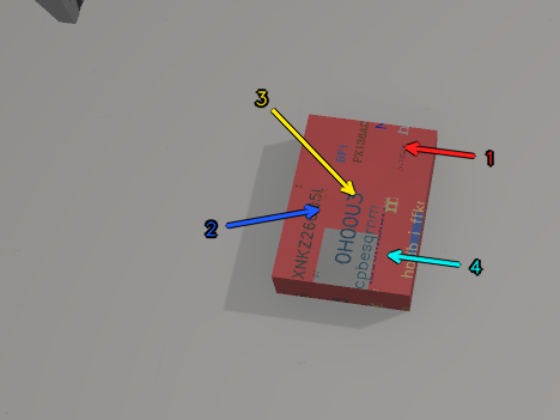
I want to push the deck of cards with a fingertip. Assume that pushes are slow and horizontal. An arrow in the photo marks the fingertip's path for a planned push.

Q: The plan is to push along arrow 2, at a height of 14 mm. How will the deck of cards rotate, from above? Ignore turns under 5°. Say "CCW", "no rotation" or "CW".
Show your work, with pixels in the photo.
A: The push goes from (228, 225) to (316, 209).
In the photo, it goes mostly right.
The center of mass is at (358, 210). Projected to the push's height, it's at (357, 205).
The push's line passes through the center of mass.
Pushing right, through the center of mass, slides it with almost no turn.
Answer: no rotation
